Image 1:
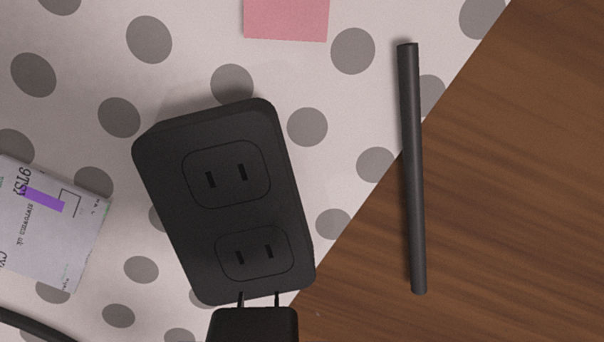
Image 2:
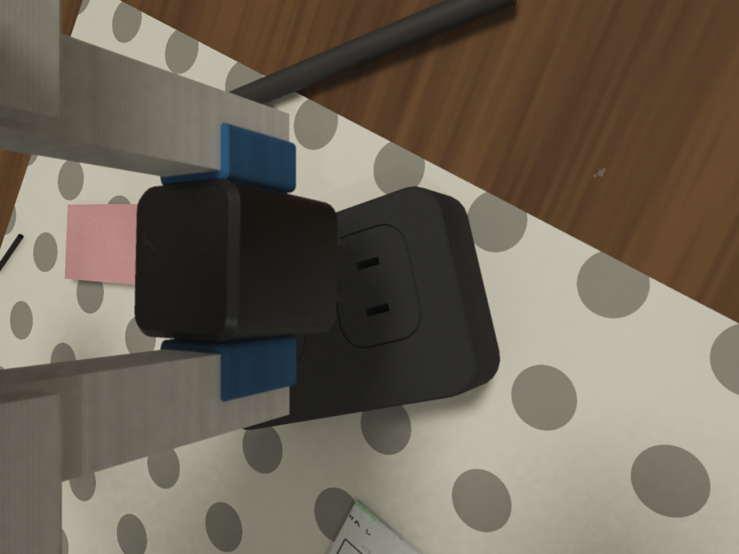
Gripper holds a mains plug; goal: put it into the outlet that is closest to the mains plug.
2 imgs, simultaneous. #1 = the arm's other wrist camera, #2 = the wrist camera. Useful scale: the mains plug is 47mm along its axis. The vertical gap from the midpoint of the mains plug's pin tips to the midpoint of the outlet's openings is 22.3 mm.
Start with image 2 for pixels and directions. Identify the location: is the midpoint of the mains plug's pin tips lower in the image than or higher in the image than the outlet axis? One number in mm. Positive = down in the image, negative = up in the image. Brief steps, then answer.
Tip at [334, 270], outlet at [372, 286]
Gap along the axis ≈ 22.3 mm
Pushed straight in, it lands at [380, 272]
Its miss has a component of 14.6 px up in the image
Scale that way ≈ 3.77 px/mm
Offset = 14.6 / 3.77 = 3.9 mm
=> -3.9
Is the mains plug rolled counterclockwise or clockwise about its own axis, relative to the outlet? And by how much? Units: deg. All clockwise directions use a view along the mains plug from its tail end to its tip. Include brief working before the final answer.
Across its tip, its midline runs from [334, 301] to [335, 240]
Matched to the outlet, that would run from [340, 300] to [329, 241]
So it's rolled about 14° clockwise
=> 14° clockwise
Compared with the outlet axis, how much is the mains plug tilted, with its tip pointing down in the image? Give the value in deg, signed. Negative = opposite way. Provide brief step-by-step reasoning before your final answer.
Tip at [334, 270]
30 mm back along its center line: [248, 265]
If it were straight, that would be at [249, 268]
The difference has a component of 3.3 px up in the image
At about 5.2 px/mm, that's 3.3 / 5.2 = 0.6 mm
Its tail end leans asin(0.6 / 30) = 1° that way, so its tip points down in the image
=> +1
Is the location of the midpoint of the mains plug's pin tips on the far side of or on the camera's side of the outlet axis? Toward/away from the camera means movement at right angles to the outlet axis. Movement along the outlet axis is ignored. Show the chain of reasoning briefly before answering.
Image 2: tip at [334, 270], outlet at [372, 286]
Image 1: tip at [259, 297], outlet at [254, 254]
Let g be the gap along the axis, d the offset away from image 2's camera, and s the offset downward in image 2
s ≈ -3.9 mm
In image 2 it looks 8.8 mm out along the axis: 0.49 g + 0.87 d + 0.02 s = 8.8
In image 1 it looks 14.7 mm out along the axis: 0.6 g - 0.79 d + 0.14 s = 14.7
Solving: g = 22.3 mm, d = -2.4 mm
=> Camera's side
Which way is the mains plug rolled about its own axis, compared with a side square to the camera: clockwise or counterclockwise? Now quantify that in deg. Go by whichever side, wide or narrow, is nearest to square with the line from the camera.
3° counterclockwise
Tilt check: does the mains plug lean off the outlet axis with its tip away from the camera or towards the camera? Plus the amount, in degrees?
1° towards
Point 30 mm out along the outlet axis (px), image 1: [245, 308]
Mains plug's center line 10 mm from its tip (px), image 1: [257, 318]
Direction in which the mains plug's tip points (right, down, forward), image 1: [-0.03, -0.38, 0.92]
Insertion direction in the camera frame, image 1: [-0.01, -0.40, 0.92]
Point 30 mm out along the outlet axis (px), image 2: [307, 287]
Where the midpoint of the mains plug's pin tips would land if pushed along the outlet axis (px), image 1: [264, 259]
